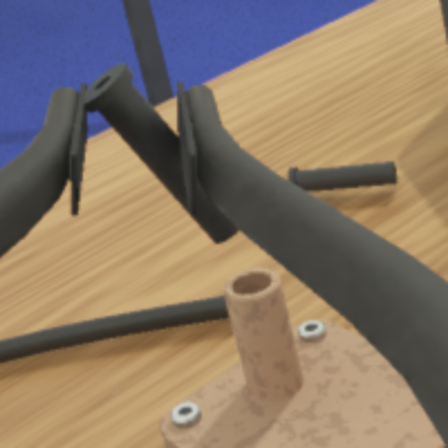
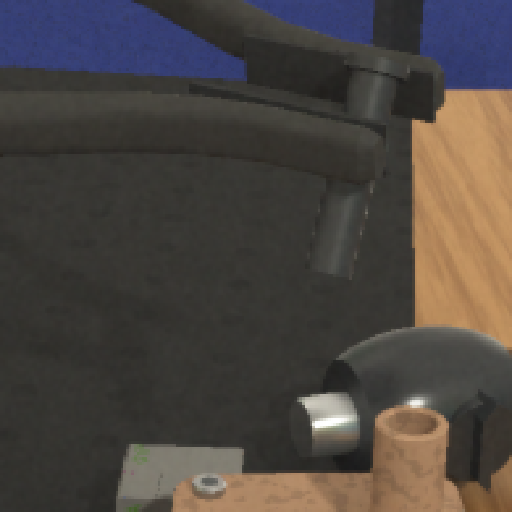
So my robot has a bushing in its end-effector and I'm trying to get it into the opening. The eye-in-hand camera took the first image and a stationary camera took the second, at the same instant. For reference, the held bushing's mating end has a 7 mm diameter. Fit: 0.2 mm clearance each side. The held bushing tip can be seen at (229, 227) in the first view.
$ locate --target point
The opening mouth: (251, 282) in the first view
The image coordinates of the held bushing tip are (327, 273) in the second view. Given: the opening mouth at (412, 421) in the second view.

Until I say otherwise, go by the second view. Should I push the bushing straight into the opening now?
No. Swing the bushing's rear end 9.8° left and 23.6° closer to the camera, pivoting on its tip. Shift the bushing 13.5 mm right and 7.8 mm closer to the camera. Then slide it straight in.
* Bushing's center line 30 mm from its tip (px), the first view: (111, 93)
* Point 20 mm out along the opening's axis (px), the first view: (226, 183)
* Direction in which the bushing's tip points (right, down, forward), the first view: [0.64, 0.75, 0.19]
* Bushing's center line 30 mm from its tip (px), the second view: (375, 75)
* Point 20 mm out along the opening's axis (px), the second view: (420, 296)
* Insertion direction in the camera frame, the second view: [-0.06, 0.94, 0.33]
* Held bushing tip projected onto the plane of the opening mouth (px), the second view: (321, 391)
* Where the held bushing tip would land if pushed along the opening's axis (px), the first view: (255, 331)
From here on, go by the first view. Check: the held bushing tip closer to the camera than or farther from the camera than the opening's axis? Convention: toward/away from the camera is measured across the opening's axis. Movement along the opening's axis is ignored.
Closer
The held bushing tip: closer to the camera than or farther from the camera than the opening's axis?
Closer
